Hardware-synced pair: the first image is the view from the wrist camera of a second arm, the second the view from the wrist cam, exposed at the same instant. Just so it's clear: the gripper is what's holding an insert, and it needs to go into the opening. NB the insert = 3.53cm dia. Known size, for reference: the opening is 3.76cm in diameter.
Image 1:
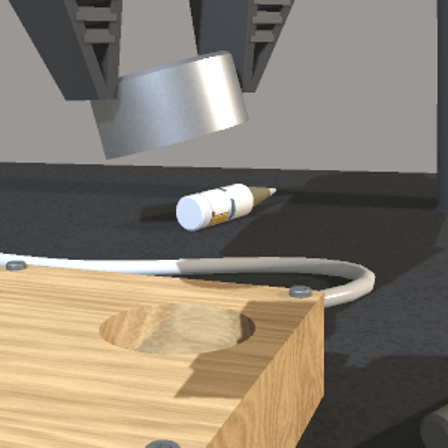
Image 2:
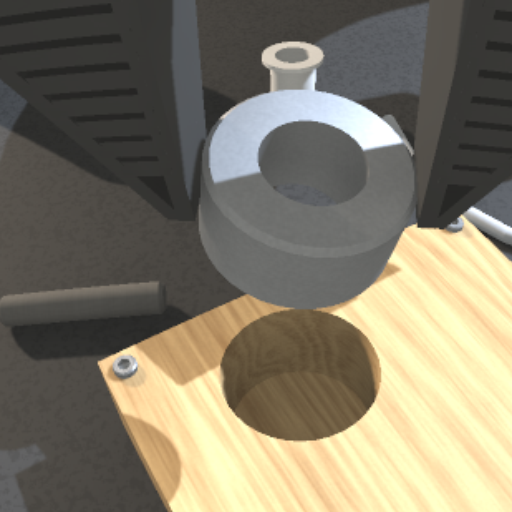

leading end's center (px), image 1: (177, 139)
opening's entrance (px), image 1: (177, 326)
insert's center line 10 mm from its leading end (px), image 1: (166, 98)
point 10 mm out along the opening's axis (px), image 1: (177, 286)
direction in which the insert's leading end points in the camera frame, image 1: [0.26, 0.96, 0.00]
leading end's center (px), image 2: (297, 222)
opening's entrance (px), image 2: (300, 370)
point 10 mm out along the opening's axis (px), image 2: (299, 343)
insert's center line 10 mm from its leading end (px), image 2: (306, 188)
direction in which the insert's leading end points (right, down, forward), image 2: [-0.17, 0.34, 0.93]
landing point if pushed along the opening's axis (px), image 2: (298, 370)
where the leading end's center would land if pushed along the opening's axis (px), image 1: (178, 326)
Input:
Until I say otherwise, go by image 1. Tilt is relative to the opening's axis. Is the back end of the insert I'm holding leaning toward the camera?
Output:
No.
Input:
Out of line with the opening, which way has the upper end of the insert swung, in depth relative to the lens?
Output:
Away from the lens
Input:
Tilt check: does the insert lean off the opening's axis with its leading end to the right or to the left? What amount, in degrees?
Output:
15 deg right
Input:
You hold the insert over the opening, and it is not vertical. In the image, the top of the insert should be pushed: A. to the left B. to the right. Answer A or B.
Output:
B
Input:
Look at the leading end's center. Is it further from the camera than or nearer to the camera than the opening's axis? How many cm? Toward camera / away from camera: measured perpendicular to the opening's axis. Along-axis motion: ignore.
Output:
0.0 cm
